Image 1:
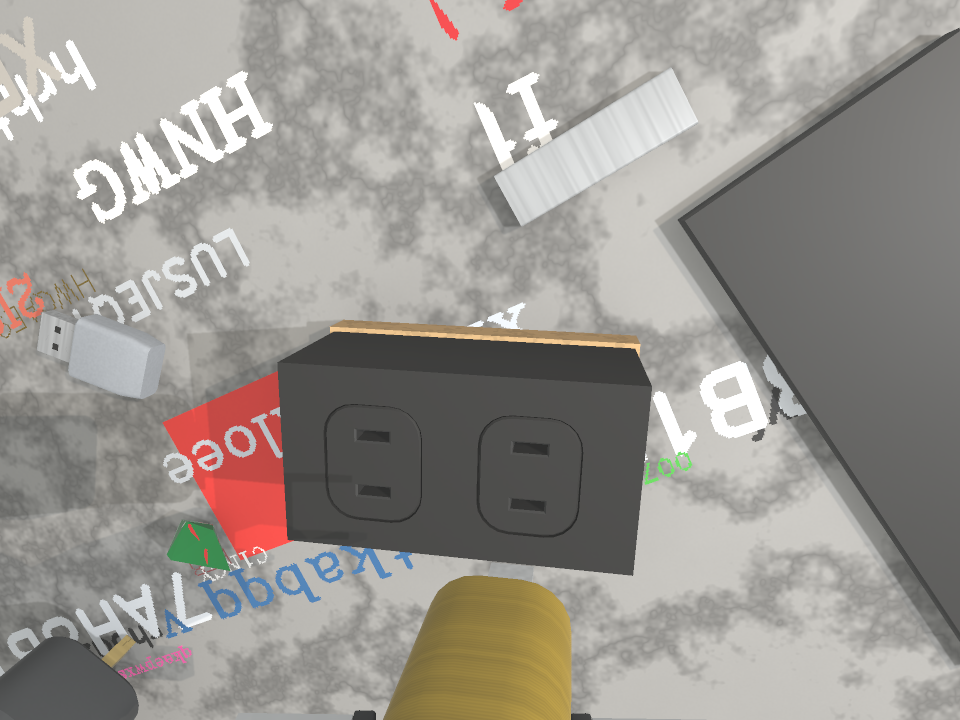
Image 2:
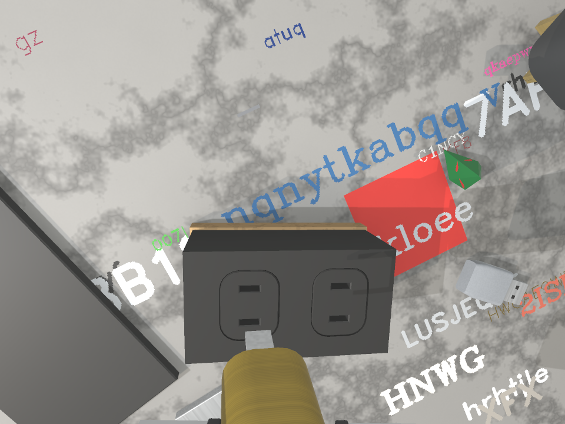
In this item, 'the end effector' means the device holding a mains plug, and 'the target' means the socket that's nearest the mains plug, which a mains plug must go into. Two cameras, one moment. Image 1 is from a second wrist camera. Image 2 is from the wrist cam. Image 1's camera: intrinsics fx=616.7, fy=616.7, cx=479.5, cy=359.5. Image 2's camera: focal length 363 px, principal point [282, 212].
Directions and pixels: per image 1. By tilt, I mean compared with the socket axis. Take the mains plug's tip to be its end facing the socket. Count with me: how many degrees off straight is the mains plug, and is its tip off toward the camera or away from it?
5 degrees, away from the camera.

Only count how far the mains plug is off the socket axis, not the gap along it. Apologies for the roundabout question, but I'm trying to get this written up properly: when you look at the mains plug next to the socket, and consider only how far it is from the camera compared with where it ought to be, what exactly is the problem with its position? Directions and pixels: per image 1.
It's too far from the camera

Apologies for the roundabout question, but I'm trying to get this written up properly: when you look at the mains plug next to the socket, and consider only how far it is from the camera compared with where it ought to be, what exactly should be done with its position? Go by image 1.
Move it closer to the camera
